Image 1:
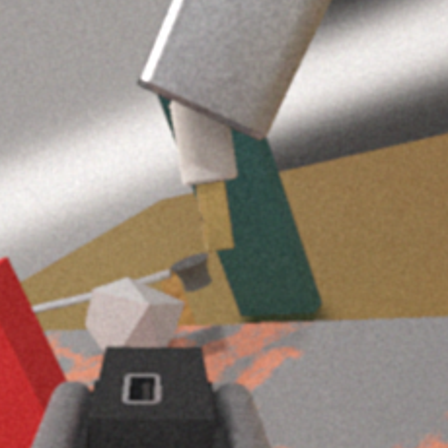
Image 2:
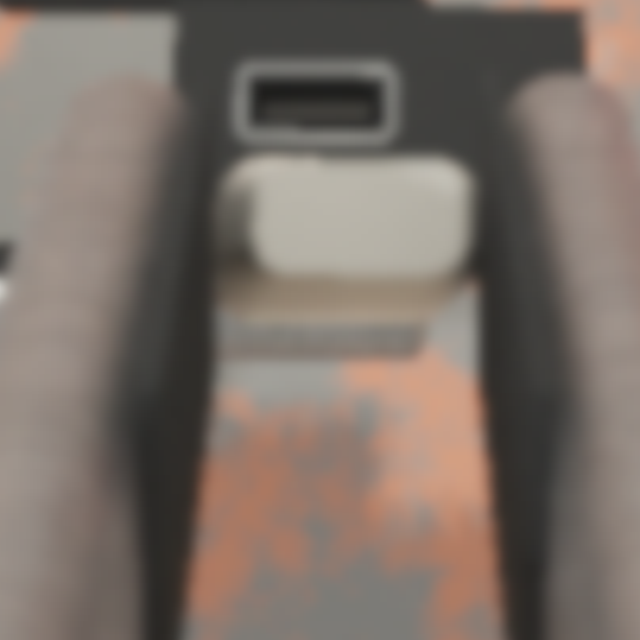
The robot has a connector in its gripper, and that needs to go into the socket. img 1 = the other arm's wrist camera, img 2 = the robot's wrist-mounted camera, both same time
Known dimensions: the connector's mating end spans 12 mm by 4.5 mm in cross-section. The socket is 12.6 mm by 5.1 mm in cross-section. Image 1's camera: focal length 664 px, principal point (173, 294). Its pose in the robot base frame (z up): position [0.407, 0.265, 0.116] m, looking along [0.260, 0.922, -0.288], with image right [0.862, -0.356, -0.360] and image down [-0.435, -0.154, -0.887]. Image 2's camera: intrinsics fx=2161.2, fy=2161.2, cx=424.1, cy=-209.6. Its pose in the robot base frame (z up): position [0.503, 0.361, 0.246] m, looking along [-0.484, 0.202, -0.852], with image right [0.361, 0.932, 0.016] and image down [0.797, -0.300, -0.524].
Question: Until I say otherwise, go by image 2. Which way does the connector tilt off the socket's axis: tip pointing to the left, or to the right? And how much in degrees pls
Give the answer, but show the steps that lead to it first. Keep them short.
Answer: Tip at (315, 278)
30 mm back along its center line: (357, 221)
If it were straight, that would be at (322, 308)
The difference has a component of 34.3 px to the right
At about 15.87 px/mm, that's 34.3 / 15.87 = 2.2 mm
Its tail end leans asin(2.2 / 30) = 4° that way, so its tip points to the left
=> 4 degrees left
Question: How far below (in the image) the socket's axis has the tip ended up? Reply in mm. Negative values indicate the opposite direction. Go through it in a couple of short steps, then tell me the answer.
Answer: Tip at (315, 278), socket at (316, 102)
Gap along the axis ≈ 28.4 mm
Pushed straight in, it lands at (310, 258)
Its miss has a component of 155.4 px toward the bottom of the picture
Scale that way ≈ 11.31 px/mm
Offset = 155.4 / 11.31 = 13.7 mm
=> 13.7
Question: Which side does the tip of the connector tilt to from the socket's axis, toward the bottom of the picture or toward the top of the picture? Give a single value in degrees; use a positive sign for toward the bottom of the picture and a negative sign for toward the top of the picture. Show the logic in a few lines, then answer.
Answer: Tip at (315, 278)
30 mm back along its center line: (357, 221)
If it were straight, that would be at (322, 308)
The difference has a component of 86.2 px toward the top of the picture
At about 16.22 px/mm, that's 86.2 / 16.22 = 5.3 mm
Its tail end leans asin(5.3 / 30) = 10° that way, so its tip points toward the bottom of the picture
=> 10
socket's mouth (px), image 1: (142, 388)
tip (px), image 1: (218, 246)
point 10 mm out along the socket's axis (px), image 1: (142, 339)
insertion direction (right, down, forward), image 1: [-0.02, 0.97, 0.25]
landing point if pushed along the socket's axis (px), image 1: (212, 389)
